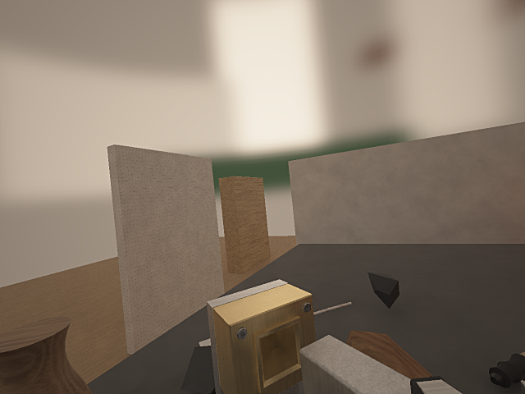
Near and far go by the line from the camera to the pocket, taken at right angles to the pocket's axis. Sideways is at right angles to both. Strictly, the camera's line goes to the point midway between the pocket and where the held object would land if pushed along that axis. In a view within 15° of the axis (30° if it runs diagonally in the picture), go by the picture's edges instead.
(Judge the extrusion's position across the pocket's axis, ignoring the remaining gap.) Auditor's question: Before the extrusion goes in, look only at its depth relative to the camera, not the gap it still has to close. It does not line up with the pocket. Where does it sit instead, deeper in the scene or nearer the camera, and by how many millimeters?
Deeper in the scene, 7.9 mm

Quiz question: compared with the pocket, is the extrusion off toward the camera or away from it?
Away from it

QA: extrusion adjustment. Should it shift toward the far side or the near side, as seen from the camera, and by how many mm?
Near side, 7.9 mm

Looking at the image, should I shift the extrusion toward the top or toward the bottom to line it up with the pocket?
Shift it toward the bottom of the image.

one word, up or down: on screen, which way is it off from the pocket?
up
